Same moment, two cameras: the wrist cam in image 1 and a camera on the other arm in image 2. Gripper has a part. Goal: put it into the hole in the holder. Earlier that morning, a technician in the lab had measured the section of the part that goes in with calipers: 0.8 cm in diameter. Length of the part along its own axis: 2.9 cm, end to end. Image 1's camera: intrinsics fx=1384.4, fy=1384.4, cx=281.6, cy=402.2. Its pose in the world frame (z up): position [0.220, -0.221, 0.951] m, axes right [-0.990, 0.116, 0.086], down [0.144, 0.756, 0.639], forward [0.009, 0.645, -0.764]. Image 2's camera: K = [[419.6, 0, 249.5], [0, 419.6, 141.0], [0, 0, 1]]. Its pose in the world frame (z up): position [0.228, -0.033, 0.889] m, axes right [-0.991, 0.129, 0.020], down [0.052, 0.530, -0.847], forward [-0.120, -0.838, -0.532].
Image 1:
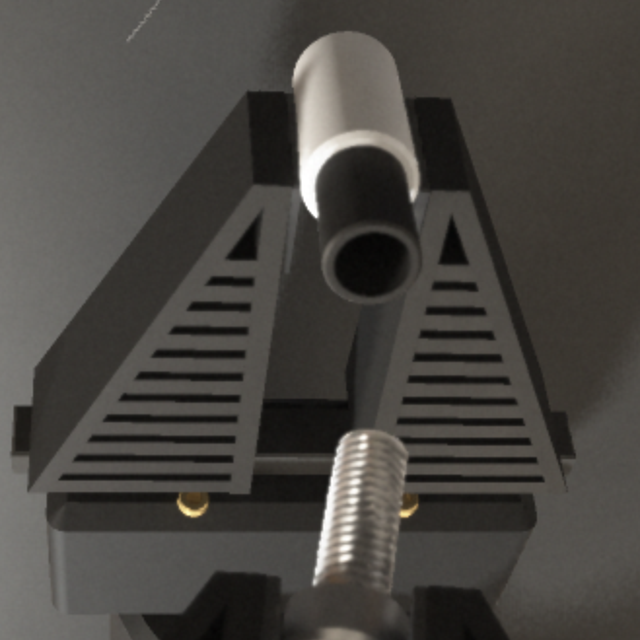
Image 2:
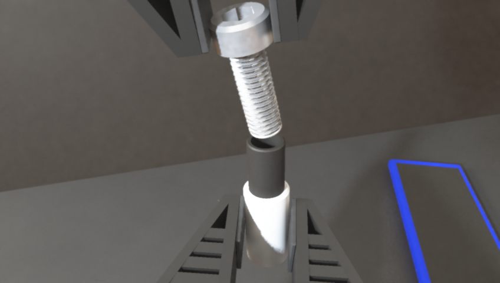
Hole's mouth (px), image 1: (372, 265)
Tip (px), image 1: (372, 450)
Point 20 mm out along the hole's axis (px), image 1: (389, 378)
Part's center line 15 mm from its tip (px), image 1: (356, 558)
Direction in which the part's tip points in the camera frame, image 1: [0.15, -0.72, 0.68]
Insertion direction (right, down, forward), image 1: [-0.03, -0.64, 0.77]
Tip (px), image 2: (266, 128)
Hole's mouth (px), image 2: (265, 140)
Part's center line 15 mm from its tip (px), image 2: (252, 74)
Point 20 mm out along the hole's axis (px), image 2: (264, 75)
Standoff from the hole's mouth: 13.0 mm
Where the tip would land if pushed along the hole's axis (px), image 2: (266, 173)
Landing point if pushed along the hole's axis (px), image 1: (363, 377)
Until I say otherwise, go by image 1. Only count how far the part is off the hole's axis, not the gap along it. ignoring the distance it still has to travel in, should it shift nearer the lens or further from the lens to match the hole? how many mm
nearer the lens, 15.5 mm
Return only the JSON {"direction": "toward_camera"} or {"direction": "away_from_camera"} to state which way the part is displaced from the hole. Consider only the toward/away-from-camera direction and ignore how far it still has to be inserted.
{"direction": "away_from_camera"}
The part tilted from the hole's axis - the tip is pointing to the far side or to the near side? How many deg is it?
5.2 degrees to the near side
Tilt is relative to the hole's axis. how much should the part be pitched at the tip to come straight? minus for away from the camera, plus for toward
-5.2°
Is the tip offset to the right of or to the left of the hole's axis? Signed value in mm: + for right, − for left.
-2.8
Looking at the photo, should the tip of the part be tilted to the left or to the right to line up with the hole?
To the left.
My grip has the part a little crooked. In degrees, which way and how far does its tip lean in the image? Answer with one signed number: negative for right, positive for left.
-11.6°
